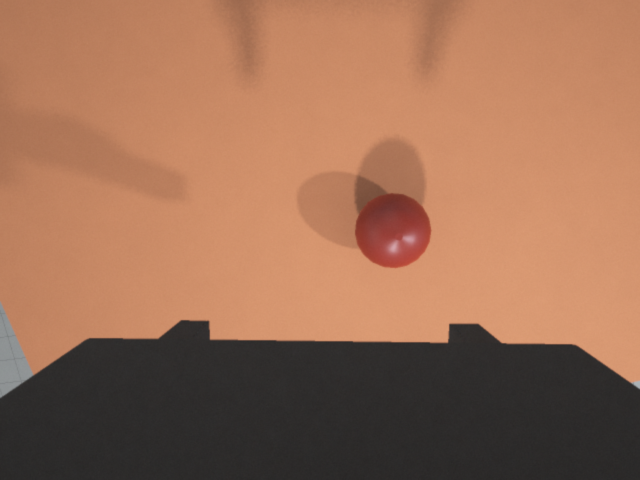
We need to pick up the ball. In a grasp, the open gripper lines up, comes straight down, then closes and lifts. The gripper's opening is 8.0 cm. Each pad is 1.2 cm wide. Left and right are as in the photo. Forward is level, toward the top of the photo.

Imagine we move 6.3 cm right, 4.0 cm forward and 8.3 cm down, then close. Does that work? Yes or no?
No

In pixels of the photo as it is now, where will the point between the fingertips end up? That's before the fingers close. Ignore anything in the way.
(449, 201)

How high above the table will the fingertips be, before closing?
2.1 cm

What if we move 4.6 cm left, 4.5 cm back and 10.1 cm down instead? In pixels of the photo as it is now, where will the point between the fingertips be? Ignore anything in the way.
(254, 336)

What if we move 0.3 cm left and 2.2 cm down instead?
(321, 314)

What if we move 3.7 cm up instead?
(327, 404)

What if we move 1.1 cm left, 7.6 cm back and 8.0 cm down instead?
(308, 402)
